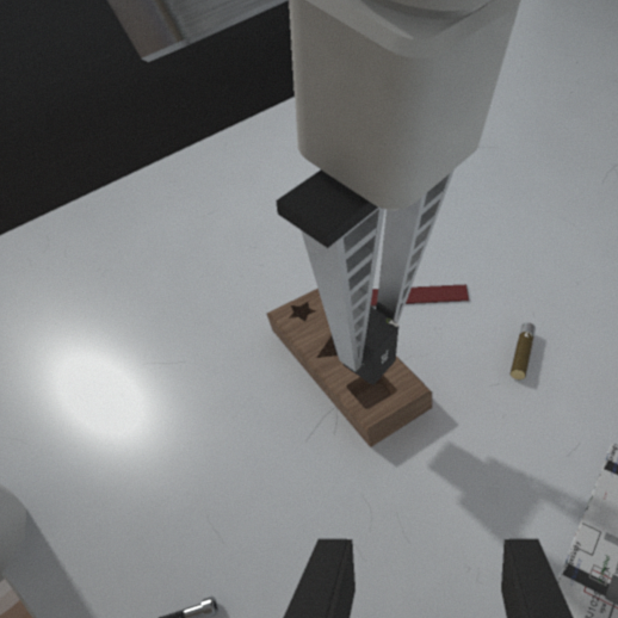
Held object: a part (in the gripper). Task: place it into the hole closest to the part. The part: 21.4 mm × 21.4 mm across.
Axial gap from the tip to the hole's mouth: 28 mm
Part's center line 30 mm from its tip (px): (370, 329)
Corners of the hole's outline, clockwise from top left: (344, 385), (376, 367), (398, 390), (366, 410)
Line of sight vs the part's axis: 33°
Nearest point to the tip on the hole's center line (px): (367, 357)

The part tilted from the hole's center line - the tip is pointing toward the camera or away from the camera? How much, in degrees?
Away, 8°

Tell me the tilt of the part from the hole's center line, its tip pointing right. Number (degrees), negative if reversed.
-5

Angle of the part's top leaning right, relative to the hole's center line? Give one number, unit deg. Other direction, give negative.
5
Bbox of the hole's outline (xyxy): [344, 367, 398, 410]

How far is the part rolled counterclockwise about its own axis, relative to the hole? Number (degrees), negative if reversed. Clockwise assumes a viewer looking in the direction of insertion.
18

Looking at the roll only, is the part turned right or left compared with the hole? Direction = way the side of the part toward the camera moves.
Right
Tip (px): (369, 362)
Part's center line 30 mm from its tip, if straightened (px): (364, 324)
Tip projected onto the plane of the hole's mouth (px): (374, 393)

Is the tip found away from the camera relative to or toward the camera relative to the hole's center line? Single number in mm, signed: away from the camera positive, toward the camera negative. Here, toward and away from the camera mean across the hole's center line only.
-4

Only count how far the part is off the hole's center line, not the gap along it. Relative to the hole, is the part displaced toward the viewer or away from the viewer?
Toward the viewer
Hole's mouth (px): (371, 388)
